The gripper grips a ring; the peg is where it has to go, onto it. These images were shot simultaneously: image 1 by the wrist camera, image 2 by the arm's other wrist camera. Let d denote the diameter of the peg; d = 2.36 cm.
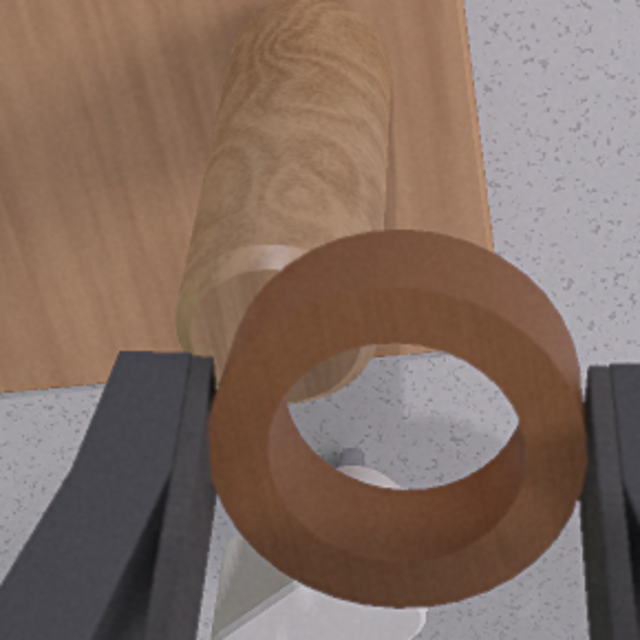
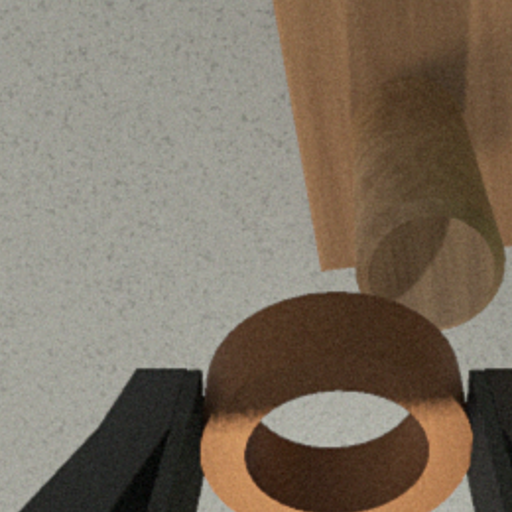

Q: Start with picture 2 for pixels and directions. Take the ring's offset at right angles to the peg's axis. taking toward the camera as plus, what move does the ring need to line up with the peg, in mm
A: +7.3 mm

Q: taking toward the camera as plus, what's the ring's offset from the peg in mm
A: -7.3 mm

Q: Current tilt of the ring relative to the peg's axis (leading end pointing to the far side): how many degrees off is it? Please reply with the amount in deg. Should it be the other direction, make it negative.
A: -10.1

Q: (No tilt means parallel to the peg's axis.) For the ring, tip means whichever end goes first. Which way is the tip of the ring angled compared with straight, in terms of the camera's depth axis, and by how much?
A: Toward the camera, 10.1°

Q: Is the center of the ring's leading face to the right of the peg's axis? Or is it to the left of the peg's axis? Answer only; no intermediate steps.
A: Left

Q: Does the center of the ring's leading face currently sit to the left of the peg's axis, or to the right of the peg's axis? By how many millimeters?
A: Left, 15.8 mm

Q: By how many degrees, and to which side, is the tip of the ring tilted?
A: 1.5° to the left
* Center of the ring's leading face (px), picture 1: [404, 388]
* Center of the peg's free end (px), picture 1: [275, 338]
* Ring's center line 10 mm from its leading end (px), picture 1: [399, 440]
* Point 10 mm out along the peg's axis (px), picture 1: [268, 394]
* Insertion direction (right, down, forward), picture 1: [-0.02, -0.61, 0.79]
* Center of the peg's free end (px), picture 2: [431, 273]
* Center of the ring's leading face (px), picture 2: [333, 389]
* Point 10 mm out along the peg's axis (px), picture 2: [436, 305]
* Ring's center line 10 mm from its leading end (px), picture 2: [336, 440]
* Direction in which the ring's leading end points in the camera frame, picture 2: [-0.04, -0.68, 0.73]
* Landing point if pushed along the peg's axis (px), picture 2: [334, 321]
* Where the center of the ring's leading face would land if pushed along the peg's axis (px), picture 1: [407, 280]
